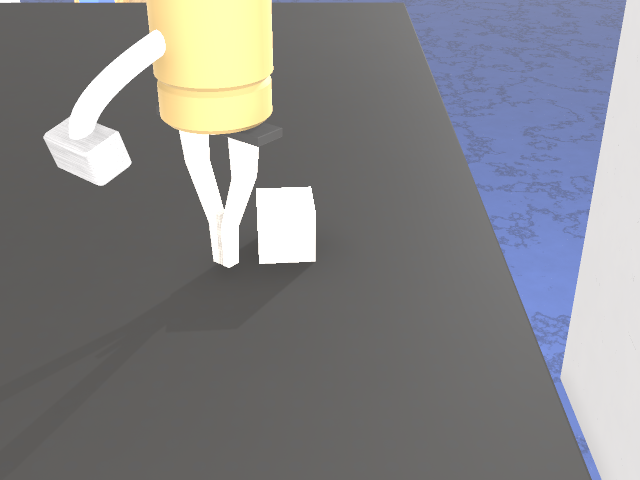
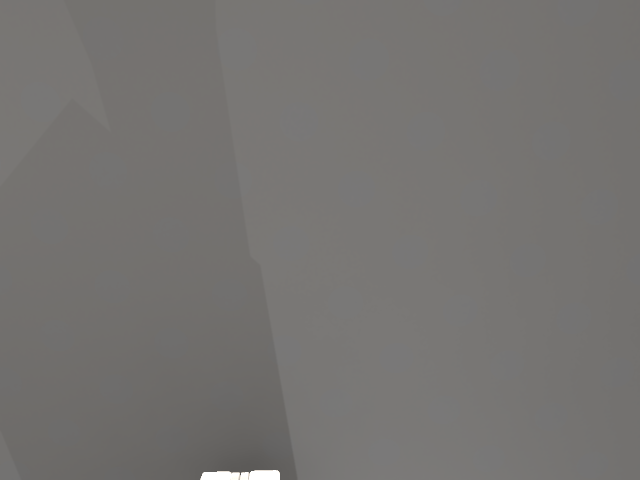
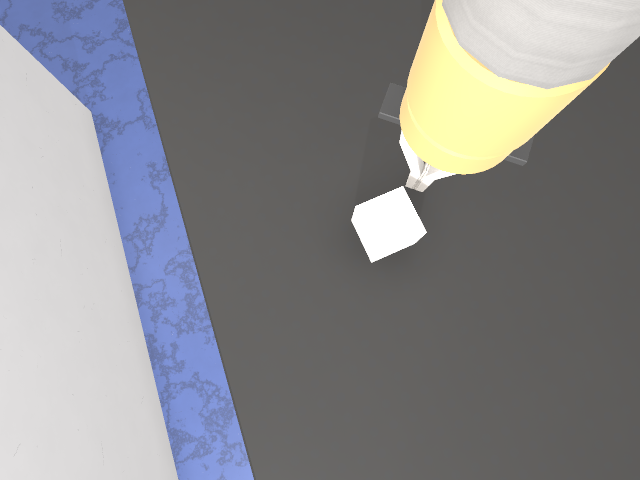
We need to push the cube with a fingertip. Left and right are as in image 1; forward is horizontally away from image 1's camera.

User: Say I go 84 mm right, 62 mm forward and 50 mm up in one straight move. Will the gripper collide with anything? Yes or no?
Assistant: Yes
